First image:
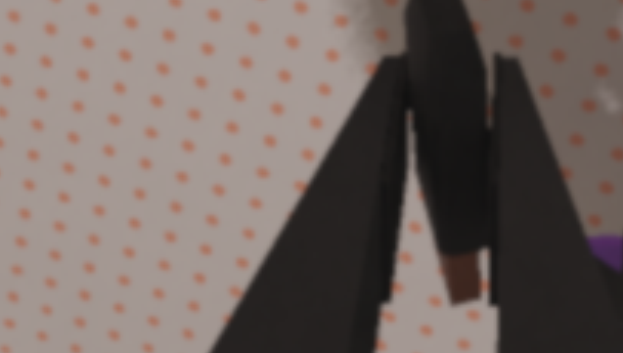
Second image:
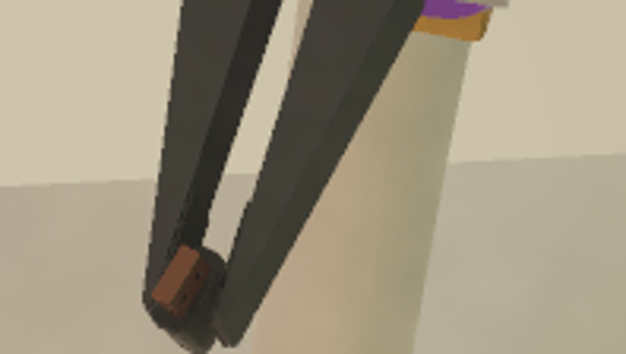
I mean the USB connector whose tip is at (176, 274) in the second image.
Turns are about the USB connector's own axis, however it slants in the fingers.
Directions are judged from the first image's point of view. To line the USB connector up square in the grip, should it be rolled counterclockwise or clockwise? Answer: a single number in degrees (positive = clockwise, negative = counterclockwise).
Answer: 15.5
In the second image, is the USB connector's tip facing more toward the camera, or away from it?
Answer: Toward
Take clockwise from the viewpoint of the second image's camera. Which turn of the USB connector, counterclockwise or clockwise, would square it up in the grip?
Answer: Counterclockwise
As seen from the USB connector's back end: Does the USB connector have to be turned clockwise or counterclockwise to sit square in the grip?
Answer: Clockwise
